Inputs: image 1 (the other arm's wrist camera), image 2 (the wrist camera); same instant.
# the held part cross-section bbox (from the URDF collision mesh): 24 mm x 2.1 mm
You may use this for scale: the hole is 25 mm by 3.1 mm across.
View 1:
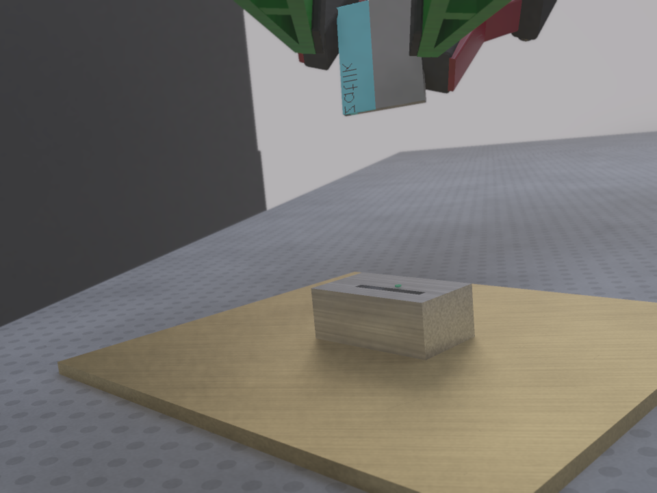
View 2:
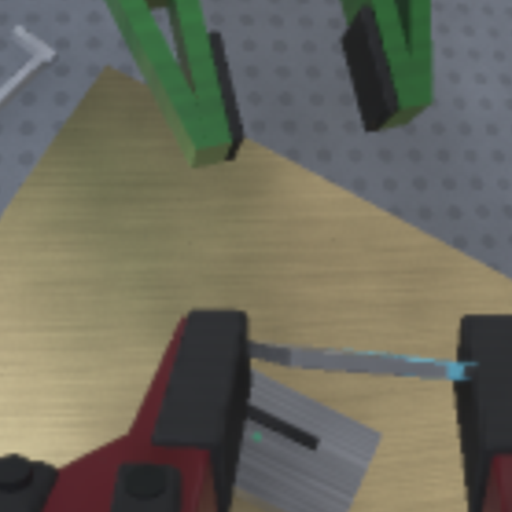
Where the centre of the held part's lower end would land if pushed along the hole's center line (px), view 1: (397, 291)
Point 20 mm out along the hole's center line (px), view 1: (383, 223)
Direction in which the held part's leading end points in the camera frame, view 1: [0.06, 0.99, -0.10]
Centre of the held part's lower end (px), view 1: (383, 109)
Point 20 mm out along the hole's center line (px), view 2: (285, 404)
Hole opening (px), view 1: (389, 289)
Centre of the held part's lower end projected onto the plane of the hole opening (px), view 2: (251, 407)
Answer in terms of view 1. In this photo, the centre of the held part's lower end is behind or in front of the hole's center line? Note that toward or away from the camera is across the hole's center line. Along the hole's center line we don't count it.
In front
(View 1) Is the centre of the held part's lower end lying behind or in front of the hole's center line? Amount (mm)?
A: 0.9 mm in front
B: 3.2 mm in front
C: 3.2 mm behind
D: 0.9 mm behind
B
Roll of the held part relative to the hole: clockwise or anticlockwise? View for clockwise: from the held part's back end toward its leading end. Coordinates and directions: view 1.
Anticlockwise
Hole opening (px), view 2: (265, 419)
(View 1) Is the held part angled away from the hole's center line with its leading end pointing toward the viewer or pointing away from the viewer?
Toward
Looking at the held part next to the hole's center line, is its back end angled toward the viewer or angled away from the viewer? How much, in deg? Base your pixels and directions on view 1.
Away, 16.0 degrees
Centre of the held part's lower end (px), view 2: (309, 353)
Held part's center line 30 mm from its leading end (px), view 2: (382, 365)
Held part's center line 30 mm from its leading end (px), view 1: (377, 6)
